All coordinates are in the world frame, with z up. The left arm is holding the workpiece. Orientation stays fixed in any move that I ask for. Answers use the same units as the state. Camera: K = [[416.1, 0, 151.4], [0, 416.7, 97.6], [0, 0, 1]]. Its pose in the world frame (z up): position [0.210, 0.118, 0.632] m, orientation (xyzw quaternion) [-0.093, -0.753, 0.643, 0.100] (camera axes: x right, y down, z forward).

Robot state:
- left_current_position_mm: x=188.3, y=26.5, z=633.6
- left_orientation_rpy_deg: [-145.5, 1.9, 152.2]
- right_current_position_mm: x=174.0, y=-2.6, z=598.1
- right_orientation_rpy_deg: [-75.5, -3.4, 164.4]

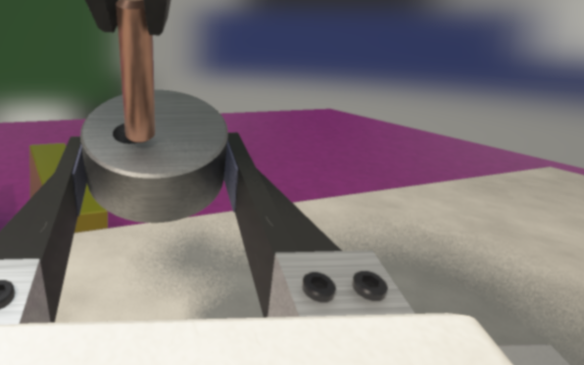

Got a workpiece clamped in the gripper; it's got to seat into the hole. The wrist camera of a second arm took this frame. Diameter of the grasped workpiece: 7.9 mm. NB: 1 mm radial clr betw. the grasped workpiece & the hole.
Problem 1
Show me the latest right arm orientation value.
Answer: [-75.5, -3.4, 164.4]
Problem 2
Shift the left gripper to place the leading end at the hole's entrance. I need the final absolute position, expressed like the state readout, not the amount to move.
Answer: x=189.9, y=22.1, z=633.7
